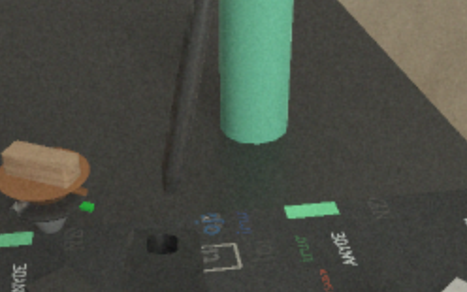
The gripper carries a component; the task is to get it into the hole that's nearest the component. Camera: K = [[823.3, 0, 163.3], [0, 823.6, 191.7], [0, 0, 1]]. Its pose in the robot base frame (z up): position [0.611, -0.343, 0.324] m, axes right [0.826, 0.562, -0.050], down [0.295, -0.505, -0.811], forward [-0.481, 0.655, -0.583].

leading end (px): (168, 189)
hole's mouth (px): (162, 243)
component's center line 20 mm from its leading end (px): (185, 95)
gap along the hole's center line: 11.8 mm
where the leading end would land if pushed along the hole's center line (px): (168, 242)

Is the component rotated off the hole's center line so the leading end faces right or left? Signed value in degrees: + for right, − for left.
-9.8

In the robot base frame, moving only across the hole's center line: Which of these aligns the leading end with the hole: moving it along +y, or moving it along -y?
-y

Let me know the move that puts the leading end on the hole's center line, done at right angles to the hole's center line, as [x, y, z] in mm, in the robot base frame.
[-0.6, -1.4, 0.4]

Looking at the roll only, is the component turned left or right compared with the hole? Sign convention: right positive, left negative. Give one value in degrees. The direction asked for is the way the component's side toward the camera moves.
3.9

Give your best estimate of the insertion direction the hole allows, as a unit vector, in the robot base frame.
[0.16, -0.32, -0.93]

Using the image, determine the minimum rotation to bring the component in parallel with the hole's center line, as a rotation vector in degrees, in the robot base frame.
[5, -8, 4]
